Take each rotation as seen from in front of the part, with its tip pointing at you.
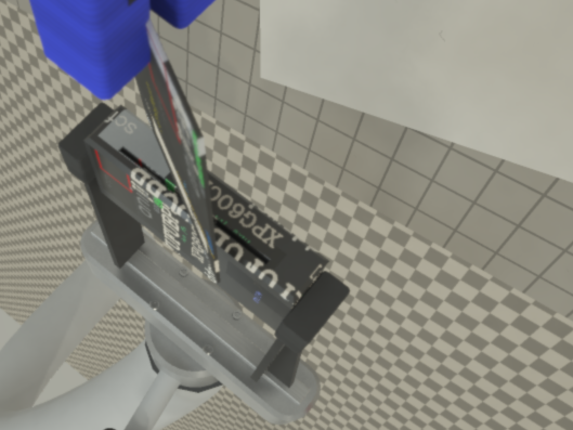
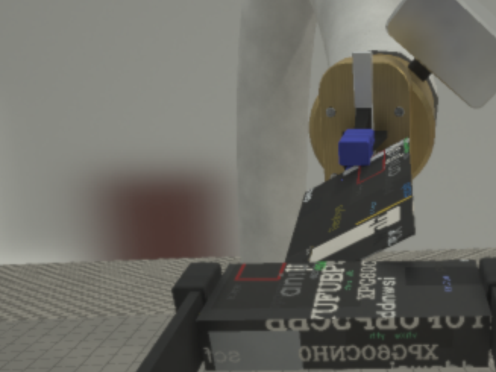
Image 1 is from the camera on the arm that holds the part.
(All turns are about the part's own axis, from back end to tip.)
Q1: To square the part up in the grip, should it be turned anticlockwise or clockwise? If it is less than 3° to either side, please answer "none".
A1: clockwise

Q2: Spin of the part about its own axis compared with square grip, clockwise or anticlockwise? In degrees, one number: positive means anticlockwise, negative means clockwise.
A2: 28
